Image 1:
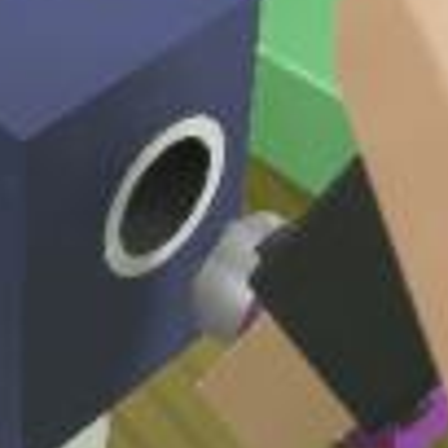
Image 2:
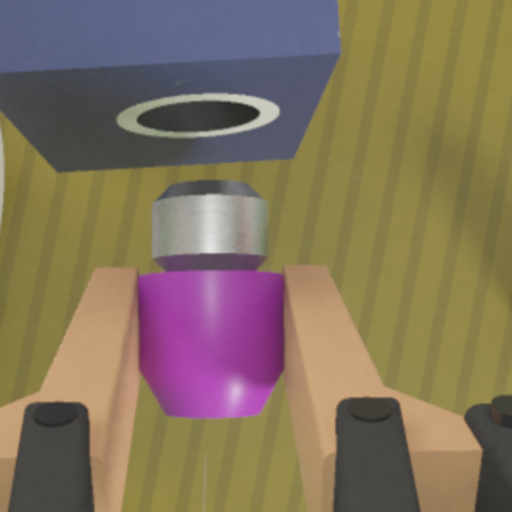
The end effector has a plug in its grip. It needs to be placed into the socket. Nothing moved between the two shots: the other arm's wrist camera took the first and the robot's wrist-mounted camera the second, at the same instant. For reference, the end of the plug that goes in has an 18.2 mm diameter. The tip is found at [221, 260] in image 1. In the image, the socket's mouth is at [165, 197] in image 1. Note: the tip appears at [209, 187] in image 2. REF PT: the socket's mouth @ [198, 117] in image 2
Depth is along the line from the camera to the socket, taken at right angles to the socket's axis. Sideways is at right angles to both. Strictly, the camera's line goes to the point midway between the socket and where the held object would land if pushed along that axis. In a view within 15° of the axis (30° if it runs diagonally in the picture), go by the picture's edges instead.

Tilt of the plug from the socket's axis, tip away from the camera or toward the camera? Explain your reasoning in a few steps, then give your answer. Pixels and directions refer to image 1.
Tip at [221, 260]
10 mm back along its center line: [277, 299]
If it were straight, that would be at [279, 297]
The difference has a component of 0.9 px toward the camera
At about 3.08 px/mm, that's 0.9 / 3.08 = 0.3 mm
Its rear end leans asin(0.3 / 10) = 2° that way, so its tip points away from the camera
So: away
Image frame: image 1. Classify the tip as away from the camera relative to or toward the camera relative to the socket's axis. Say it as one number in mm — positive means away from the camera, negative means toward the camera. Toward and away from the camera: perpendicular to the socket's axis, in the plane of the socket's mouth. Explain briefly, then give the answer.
Image 1: tip at [221, 260], socket at [165, 197]
Image 2: tip at [209, 187], socket at [198, 117]
Let g be the gap along the axis, d the offset away from image 1's camera, and s the offset downward in image 1
s ≈ 3.1 mm
In image 1 it looks 10.9 mm out along the axis: 0.88 g + 0.47 d = 10.9
In image 2 it looks 1.1 mm across the axis (right is positive): 0.65 d - 0.76 s = 1.1
Solving: g = 9.5 mm, d = 5.3 mm
So: 5.3
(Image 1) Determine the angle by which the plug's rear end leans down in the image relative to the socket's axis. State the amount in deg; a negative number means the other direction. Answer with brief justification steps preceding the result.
Tip at [221, 260]
10 mm back along its center line: [277, 299]
If it were straight, that would be at [279, 297]
The difference has a component of 2.8 px down in the image
At about 7.58 px/mm, that's 2.8 / 7.58 = 0.4 mm
Its rear end leans asin(0.4 / 10) = 2° that way, so its tip points up in the image
So: 2
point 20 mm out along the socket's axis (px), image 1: [281, 270]
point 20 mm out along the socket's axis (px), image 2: [206, 249]
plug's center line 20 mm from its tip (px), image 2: [211, 314]
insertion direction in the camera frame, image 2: [-0.06, -1.00, 0.03]
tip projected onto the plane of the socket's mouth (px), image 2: [205, 126]
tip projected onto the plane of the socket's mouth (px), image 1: [168, 225]
